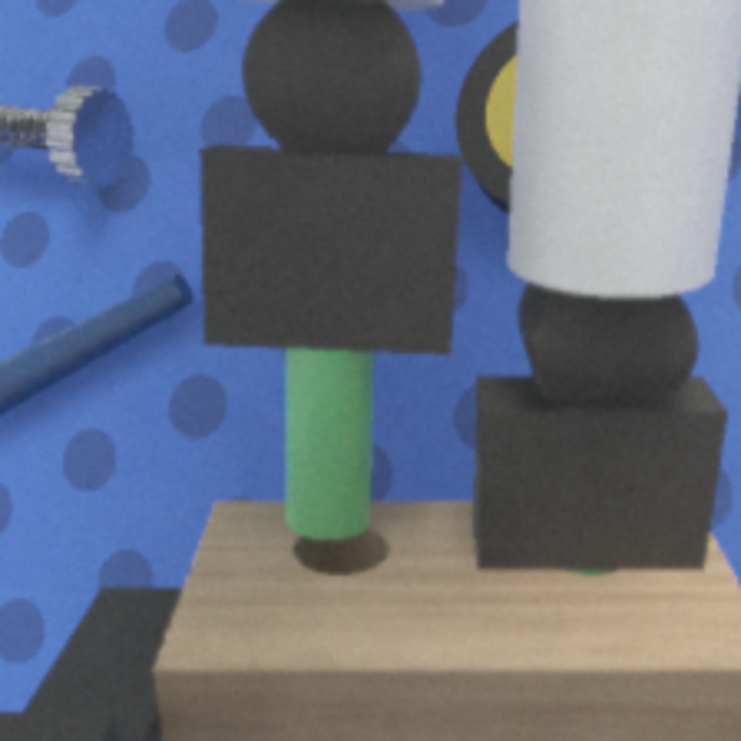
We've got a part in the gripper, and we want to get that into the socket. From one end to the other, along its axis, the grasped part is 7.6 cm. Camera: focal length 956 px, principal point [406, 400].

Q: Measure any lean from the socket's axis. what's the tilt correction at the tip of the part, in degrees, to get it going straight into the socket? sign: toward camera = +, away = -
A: -6.4°
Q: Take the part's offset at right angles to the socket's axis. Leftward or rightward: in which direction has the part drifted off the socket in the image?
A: Leftward
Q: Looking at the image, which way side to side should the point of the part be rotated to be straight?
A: Right
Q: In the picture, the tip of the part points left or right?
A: left
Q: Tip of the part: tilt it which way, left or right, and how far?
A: 2.9° to the right
